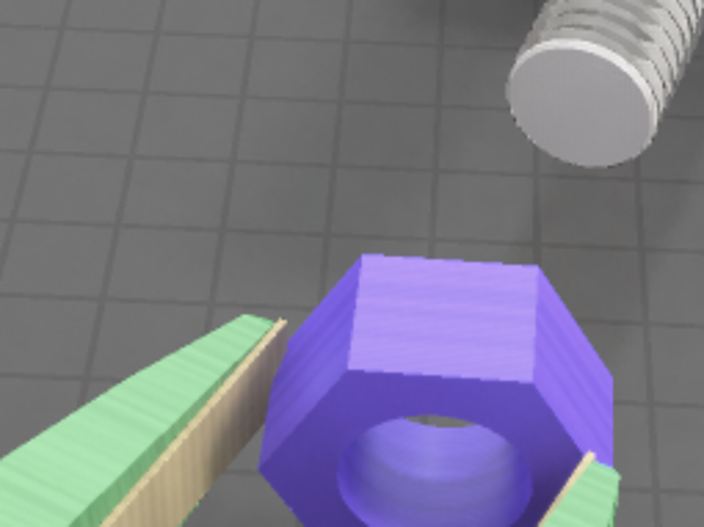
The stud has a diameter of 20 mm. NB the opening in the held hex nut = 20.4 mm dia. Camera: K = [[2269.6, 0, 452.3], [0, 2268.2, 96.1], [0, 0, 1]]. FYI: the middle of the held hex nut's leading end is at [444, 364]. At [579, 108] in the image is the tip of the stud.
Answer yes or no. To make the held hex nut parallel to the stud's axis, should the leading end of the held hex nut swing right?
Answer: Yes
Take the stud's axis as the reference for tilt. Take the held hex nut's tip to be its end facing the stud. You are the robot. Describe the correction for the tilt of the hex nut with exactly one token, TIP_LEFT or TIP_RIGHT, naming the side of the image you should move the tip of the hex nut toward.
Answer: TIP_RIGHT
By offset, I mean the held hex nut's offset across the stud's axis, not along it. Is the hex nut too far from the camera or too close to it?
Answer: Too far from the camera, by 4.3 mm.
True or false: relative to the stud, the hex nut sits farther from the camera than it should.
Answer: True
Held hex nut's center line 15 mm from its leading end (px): [435, 468]
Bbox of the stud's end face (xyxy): [509, 48, 650, 166]
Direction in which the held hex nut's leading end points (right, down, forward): [0.06, -0.63, 0.77]
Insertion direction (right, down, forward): [0.33, -0.59, 0.74]
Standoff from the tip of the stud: 43.1 mm
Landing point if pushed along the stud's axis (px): [562, 129]
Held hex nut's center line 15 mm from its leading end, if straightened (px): [396, 461]
